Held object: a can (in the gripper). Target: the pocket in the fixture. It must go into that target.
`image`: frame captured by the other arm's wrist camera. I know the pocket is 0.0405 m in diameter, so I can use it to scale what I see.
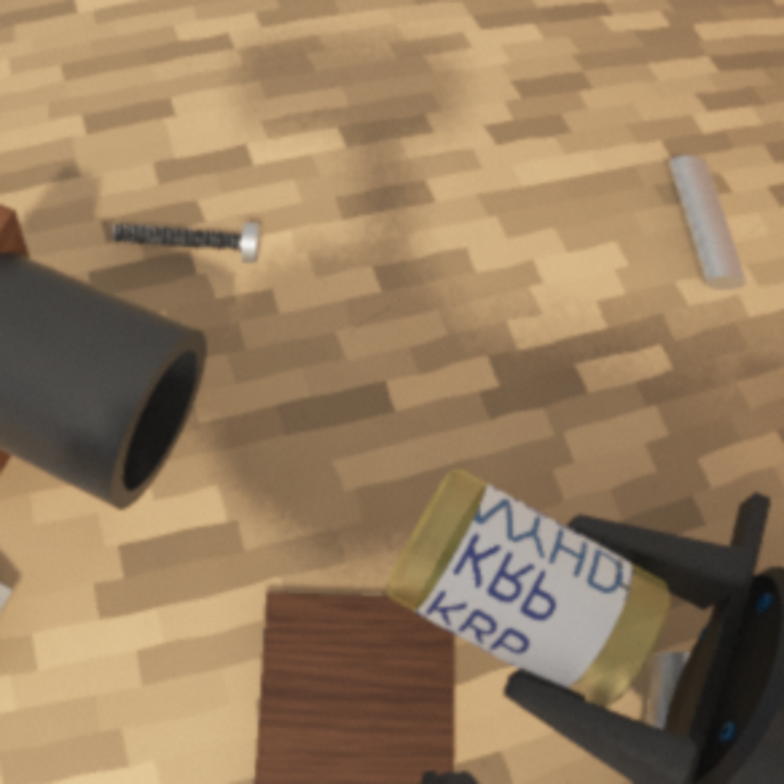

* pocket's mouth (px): (161, 421)
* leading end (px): (418, 529)
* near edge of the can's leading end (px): (420, 530)
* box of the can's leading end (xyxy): [385, 472, 449, 585]
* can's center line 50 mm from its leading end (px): (586, 622)
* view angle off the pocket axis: 75°
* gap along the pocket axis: 7.18 cm
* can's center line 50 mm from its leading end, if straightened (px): (594, 607)
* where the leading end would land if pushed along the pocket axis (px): (164, 414)
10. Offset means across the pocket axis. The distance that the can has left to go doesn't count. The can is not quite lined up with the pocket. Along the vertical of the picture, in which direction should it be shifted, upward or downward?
Downward
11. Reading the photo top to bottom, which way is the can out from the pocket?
Toward the top
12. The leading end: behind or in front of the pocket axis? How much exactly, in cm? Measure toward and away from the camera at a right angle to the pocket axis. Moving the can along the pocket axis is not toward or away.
Unclear from this view: somewhere between 0.30 cm in front and 0.90 cm behind. I'd look again from closer, or from another side.
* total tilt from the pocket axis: 5°
